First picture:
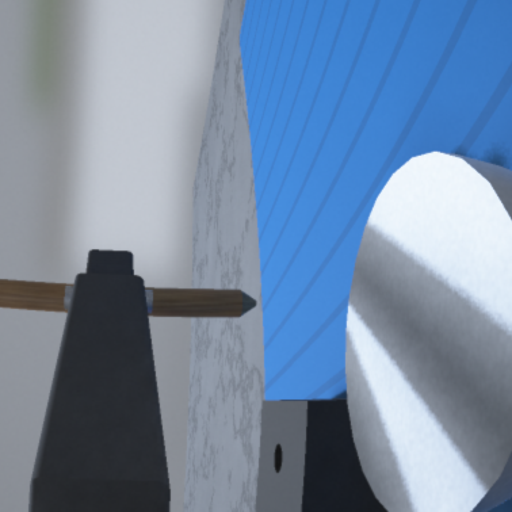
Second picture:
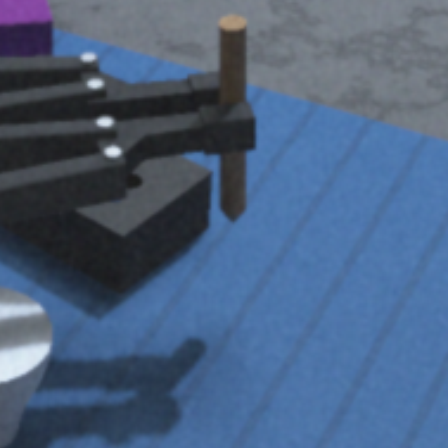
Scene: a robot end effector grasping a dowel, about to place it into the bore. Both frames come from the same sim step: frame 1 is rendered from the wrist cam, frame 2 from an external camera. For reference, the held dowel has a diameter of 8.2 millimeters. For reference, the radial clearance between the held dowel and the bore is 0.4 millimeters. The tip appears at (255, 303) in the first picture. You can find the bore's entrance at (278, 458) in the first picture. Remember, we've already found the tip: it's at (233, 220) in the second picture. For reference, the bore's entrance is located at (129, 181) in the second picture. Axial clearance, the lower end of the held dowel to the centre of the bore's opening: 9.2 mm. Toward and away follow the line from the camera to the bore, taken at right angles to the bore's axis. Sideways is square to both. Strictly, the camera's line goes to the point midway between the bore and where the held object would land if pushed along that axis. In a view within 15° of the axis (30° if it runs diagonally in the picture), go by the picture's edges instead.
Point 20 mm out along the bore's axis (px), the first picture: (207, 458)
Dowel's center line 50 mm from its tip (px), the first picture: (77, 298)
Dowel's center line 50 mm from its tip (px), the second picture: (232, 86)

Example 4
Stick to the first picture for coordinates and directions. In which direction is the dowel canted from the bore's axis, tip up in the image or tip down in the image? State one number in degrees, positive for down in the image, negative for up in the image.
-2

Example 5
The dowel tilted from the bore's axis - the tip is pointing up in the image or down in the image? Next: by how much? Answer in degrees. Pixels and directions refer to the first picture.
Up, 2 deg

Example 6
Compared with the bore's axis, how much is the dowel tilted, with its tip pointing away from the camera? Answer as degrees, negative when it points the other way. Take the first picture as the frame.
3
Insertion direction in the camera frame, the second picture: [0.00, 0.87, 0.49]
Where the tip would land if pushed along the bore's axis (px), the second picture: (231, 244)

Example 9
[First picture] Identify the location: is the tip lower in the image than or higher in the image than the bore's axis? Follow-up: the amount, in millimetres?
Higher, 45 mm

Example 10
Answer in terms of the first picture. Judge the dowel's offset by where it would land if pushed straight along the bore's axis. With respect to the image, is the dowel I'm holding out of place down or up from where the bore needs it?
up
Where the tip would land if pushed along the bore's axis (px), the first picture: (286, 304)
